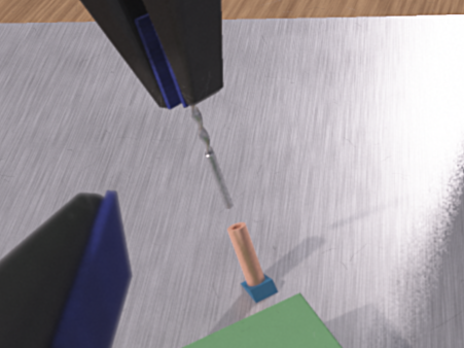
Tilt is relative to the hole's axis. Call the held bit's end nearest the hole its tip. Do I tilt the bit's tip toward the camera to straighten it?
Yes.
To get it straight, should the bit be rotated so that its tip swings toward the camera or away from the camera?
Toward the camera
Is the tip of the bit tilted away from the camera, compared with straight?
Yes
